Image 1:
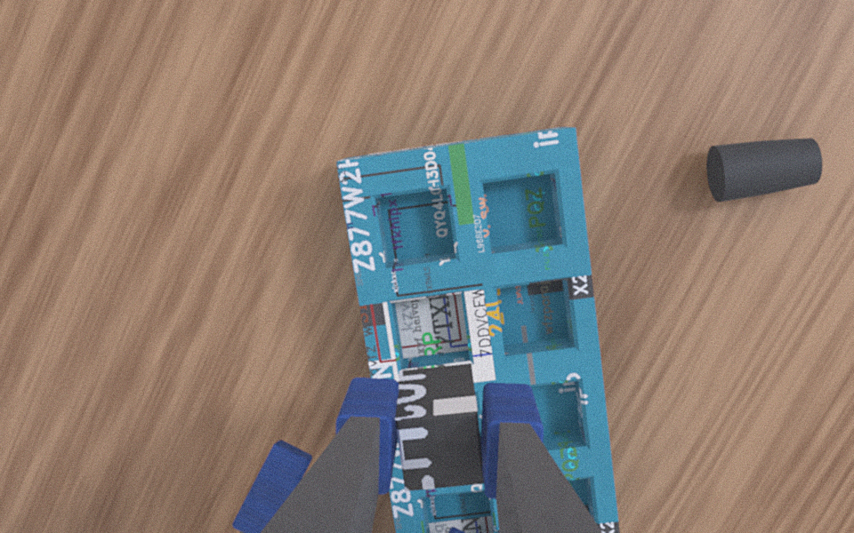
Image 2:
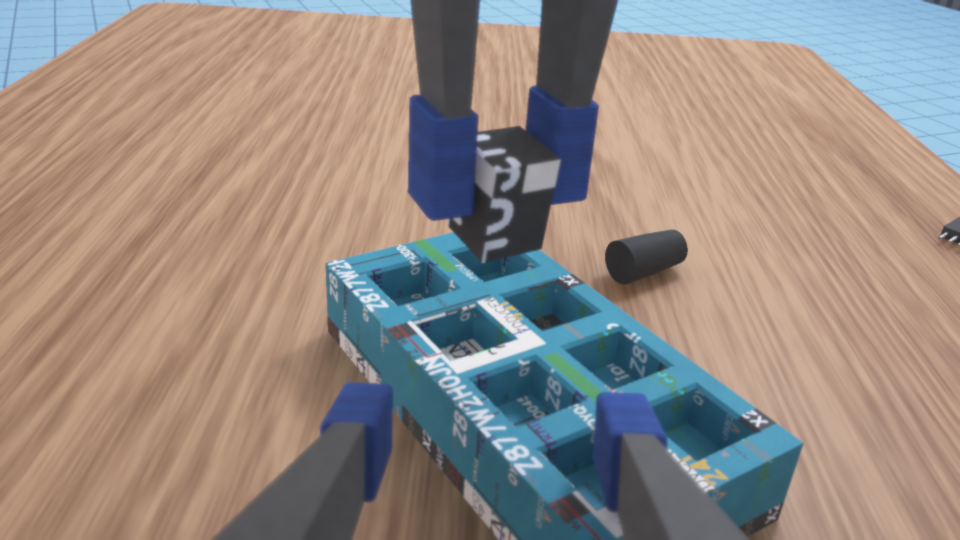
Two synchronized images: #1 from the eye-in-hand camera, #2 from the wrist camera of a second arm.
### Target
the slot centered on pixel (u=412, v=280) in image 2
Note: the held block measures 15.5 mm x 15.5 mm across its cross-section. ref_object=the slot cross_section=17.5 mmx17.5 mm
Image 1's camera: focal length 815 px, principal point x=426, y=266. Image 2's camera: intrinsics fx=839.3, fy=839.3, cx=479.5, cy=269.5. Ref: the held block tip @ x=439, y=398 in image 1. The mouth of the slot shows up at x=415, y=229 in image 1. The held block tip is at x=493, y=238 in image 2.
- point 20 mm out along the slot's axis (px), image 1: x=411, y=241
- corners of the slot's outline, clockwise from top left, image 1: x=374, y=198, x=446, y=188, x=456, y=259, x=385, y=269
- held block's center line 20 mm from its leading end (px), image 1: x=440, y=444
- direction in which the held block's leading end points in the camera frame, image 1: [0.00, -0.29, 0.96]
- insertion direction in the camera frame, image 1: [0.03, -0.18, 0.98]
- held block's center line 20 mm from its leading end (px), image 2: x=506, y=159
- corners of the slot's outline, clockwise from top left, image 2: x=367, y=273, x=424, y=258, x=457, y=287, x=398, y=304
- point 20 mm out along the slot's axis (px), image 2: x=413, y=213
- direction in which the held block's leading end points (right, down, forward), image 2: [-0.13, 0.81, 0.57]
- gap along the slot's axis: 28.3 mm
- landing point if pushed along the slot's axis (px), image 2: x=485, y=343
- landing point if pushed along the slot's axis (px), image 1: x=440, y=360

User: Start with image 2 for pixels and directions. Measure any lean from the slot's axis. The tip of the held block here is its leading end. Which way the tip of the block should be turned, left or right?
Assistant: It should be turned to the right.

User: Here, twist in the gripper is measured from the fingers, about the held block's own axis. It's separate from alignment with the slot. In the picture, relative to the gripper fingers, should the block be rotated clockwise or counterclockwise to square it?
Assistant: It should be rotated clockwise.

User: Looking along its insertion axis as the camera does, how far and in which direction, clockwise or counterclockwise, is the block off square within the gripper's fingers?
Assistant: It's 8° counterclockwise off square in the fingers.

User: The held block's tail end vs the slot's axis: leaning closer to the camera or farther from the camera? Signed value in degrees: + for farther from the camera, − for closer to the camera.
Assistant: -5

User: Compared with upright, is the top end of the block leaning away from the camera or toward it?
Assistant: toward

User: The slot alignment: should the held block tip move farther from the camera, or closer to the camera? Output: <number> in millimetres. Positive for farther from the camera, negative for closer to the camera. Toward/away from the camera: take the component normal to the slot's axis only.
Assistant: 27.8

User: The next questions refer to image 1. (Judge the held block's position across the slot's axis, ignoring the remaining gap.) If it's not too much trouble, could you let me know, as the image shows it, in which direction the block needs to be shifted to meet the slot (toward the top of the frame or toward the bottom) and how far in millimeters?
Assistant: Toward the top of the frame, 33.2 mm

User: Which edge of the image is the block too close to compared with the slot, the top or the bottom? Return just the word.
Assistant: bottom
